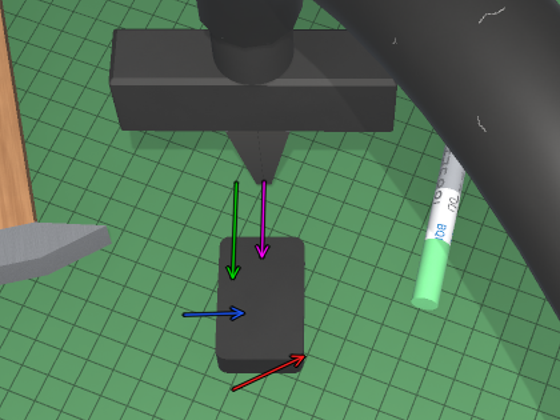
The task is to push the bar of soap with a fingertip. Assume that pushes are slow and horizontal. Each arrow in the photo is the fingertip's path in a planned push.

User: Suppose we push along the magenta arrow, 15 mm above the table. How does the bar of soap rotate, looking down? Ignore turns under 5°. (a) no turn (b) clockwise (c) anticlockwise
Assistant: a
